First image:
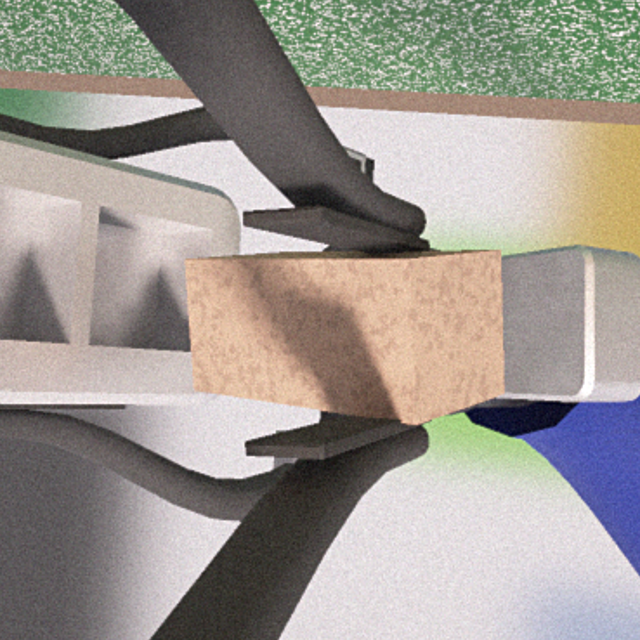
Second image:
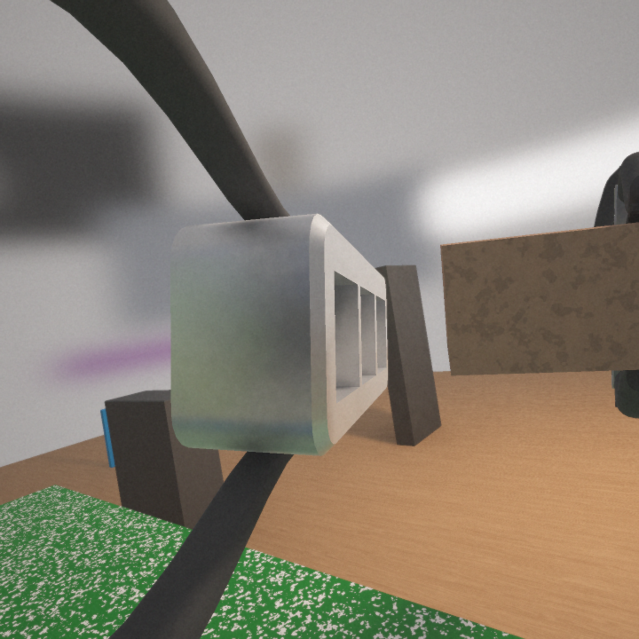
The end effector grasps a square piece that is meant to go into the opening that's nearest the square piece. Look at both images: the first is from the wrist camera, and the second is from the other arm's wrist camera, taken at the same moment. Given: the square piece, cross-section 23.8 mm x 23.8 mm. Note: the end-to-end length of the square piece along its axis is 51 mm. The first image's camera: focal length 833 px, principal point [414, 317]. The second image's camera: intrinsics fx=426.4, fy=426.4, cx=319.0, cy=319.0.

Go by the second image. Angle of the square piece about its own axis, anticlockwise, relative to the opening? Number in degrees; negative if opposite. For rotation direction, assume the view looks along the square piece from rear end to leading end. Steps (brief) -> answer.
Across its leading end, its midline runs from [440, 245] to [448, 358]
Matched to the opening, that would run from [440, 246] to [449, 360]
So it's rolled about 12° anticlockwise
Final answer: 12

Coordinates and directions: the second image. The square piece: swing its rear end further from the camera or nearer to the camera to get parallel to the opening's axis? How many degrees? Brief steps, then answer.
Leading end at [445, 303]
30 mm back along its center line: [611, 290]
If it were straight, that would be at [611, 297]
The difference has a component of 0.4 px nearer to the camera
At about 2.12 px/mm, that's 0.4 / 2.12 = 0.2 mm
Its rear end leans asin(0.2 / 30) = 0° that way
Final answer: 0°

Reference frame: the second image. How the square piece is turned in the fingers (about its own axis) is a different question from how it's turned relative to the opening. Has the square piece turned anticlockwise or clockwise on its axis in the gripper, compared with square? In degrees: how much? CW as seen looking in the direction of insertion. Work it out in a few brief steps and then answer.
Across its leading end, its midline runs from [440, 245] to [448, 358]
Square in the fingers, that would run from [440, 245] to [449, 360]
So it's rolled about 7° anticlockwise
Final answer: 7° anticlockwise

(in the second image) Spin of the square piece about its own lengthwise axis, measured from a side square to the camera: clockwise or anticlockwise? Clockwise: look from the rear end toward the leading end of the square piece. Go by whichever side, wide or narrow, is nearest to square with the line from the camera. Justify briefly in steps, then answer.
Across its leading end, its midline runs from [440, 245] to [448, 358]
Square to the camera, that would run from [440, 245] to [449, 360]
So it's rolled about 8° anticlockwise
Final answer: anticlockwise

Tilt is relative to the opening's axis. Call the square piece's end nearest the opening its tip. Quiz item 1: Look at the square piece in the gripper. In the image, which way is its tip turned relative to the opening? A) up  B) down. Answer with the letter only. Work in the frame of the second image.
B

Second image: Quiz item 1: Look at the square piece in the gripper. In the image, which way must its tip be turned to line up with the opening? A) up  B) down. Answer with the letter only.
A

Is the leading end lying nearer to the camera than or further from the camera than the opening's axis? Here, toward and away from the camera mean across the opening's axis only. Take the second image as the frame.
nearer
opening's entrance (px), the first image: [154, 283]
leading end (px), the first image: [241, 317]
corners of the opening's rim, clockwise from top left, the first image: [99, 205], [212, 229], [203, 353], [88, 345]
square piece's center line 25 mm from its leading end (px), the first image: [337, 323]
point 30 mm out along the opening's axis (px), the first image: [254, 279]
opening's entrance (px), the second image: [348, 335]
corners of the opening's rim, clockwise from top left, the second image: [334, 270], [357, 284], [359, 386], [336, 403]
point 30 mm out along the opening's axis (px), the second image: [487, 333]
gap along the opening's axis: 21.4 mm
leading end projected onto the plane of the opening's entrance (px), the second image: [343, 306]
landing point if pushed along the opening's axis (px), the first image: [172, 317]

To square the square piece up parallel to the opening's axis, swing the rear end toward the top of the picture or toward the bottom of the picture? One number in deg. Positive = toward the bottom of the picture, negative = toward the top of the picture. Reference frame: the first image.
-3

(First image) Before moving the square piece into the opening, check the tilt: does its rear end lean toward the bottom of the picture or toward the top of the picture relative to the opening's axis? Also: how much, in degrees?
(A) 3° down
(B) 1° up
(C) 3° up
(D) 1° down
A
